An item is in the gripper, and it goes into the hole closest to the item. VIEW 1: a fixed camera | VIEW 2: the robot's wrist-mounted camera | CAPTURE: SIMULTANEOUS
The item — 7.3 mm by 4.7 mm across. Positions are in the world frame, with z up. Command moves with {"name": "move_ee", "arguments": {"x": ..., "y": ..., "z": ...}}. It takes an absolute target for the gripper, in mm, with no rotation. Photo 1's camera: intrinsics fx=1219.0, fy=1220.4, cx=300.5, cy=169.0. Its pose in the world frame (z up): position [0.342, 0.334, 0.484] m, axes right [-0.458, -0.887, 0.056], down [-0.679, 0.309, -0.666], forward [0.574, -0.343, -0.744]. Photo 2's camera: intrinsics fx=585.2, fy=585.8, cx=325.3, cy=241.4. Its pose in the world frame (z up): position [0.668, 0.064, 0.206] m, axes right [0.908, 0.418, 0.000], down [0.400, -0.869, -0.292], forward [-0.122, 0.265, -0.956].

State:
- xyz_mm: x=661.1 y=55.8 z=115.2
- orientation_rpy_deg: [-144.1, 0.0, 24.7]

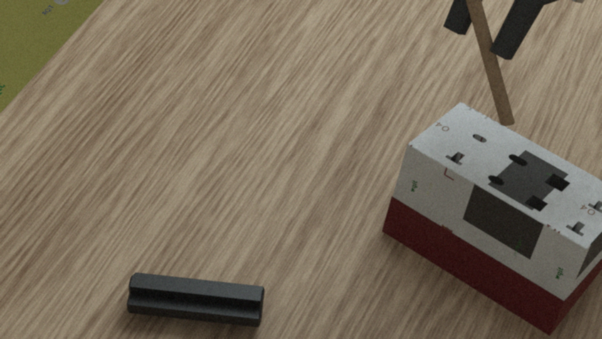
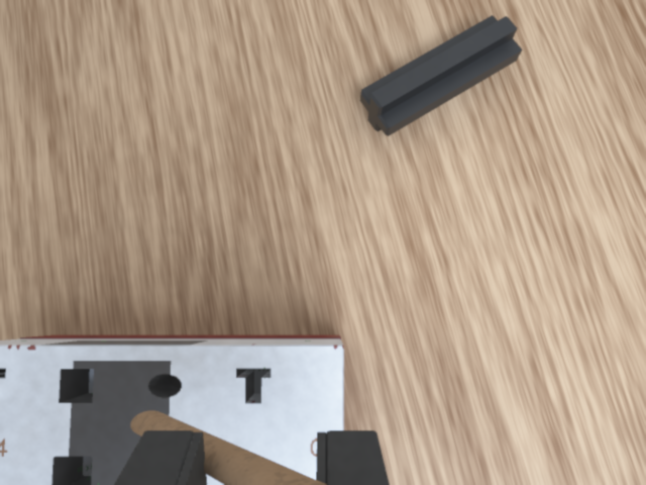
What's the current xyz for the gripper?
x=661.1 y=55.8 z=115.2

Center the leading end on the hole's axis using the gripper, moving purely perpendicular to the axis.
{"name": "move_ee", "arguments": {"x": 655.3, "y": 57.0, "z": 115.8}}
